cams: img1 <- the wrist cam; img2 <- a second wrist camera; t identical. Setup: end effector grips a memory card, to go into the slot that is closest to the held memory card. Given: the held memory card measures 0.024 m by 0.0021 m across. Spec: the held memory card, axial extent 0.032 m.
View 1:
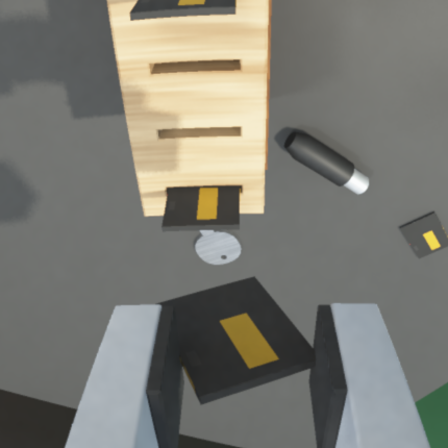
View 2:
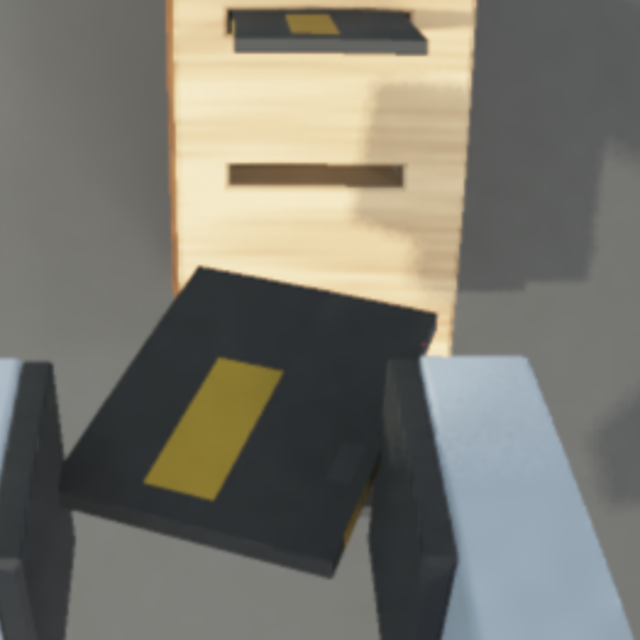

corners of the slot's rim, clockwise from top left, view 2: [227, 164], [404, 165], [402, 188], [227, 187]
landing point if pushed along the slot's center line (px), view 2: [283, 136]

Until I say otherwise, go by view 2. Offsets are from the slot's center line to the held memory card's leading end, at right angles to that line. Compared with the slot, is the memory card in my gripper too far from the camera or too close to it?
It's too close to the camera.

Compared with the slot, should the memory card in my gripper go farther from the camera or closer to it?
It should go farther from the camera.
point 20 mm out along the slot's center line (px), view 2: [328, 219]
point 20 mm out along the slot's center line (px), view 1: [194, 169]
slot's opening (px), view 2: [316, 175]
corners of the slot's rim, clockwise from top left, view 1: [157, 130], [241, 127], [241, 137], [158, 139]
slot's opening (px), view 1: [199, 133]
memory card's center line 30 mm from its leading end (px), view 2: [194, 515]

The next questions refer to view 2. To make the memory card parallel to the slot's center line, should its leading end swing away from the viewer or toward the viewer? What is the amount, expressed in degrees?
away, 10°

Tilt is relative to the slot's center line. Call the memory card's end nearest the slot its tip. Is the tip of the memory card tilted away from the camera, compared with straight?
No
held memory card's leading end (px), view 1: [206, 292]
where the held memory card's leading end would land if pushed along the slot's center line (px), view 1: [215, 148]
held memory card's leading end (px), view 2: [315, 294]

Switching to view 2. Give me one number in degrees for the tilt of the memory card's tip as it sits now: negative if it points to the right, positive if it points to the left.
-25°

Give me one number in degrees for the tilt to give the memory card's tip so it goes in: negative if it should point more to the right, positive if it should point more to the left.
+25°
